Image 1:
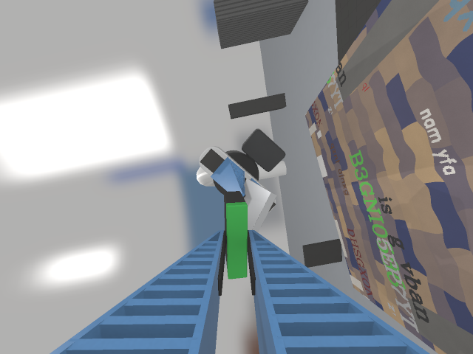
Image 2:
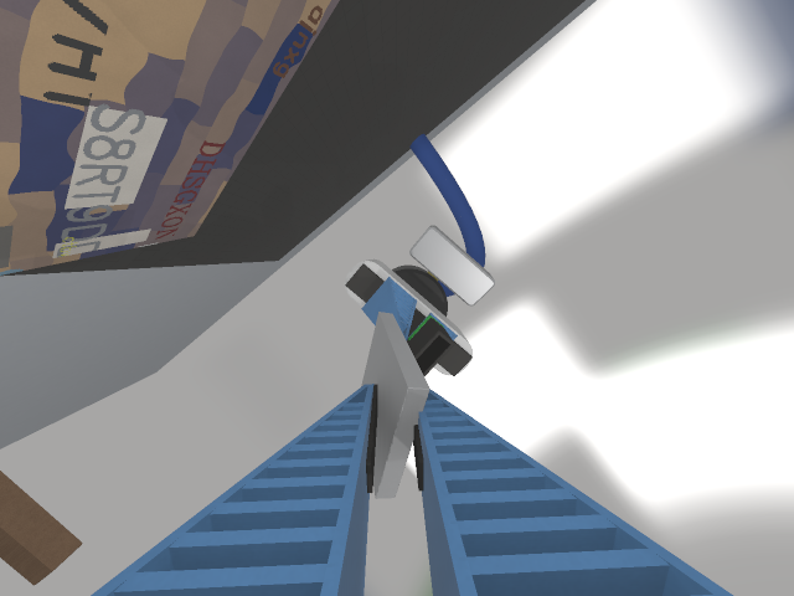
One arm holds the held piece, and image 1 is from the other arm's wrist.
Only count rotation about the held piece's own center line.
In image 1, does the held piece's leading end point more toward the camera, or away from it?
Toward
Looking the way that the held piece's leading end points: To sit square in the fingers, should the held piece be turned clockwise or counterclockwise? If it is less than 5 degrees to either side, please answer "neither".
Counterclockwise
